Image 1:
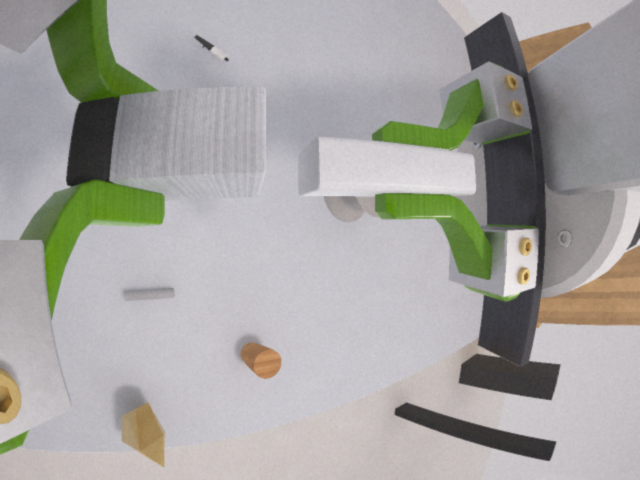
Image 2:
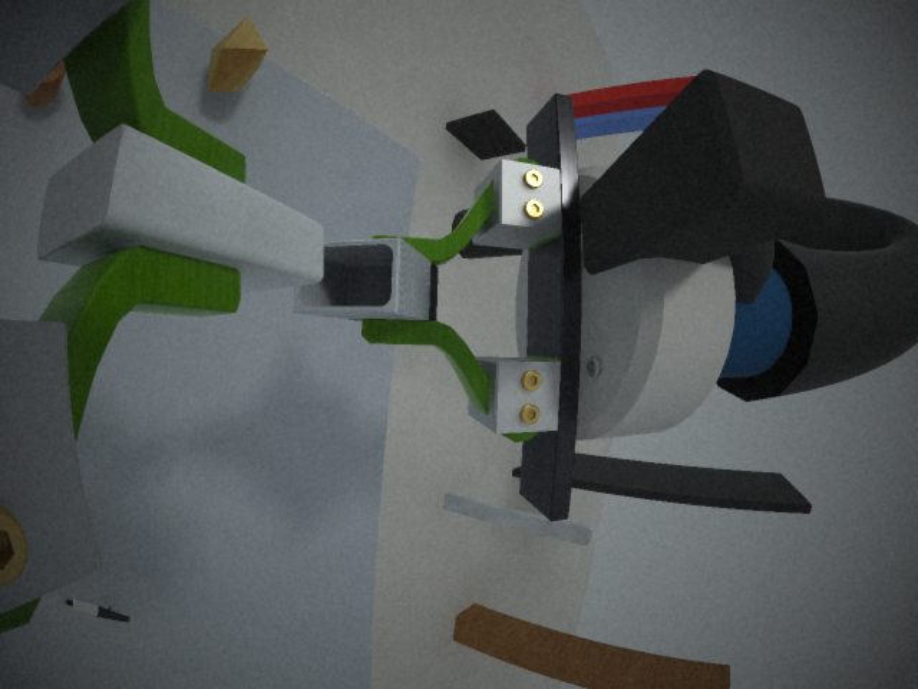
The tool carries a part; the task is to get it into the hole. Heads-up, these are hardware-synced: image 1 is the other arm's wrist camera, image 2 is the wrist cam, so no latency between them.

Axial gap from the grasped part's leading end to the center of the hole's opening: 10.3 mm
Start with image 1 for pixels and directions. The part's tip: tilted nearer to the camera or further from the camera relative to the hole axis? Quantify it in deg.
1° nearer
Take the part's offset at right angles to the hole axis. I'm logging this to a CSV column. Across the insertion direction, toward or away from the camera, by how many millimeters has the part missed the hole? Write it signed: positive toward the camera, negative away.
-7.3
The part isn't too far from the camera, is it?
Yes, it is.
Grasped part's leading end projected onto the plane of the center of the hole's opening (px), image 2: [307, 268]
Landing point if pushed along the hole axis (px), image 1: [259, 169]
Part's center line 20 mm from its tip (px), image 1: [387, 172]
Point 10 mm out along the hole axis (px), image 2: [317, 267]
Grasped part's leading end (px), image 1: [306, 169]
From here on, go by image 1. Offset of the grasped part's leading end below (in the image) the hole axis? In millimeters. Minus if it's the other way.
3.9
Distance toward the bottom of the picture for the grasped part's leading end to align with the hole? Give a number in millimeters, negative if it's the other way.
-3.9
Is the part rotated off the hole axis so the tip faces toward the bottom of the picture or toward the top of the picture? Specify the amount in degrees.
0°
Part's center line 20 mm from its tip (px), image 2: [199, 234]
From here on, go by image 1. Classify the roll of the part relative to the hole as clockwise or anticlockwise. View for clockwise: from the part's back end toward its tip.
Anticlockwise
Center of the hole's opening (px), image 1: [261, 150]
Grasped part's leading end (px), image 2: [278, 259]
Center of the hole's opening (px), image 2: [342, 275]
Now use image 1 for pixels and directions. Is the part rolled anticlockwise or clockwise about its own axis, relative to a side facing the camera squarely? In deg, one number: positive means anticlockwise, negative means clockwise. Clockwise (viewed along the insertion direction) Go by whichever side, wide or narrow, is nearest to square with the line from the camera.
-10
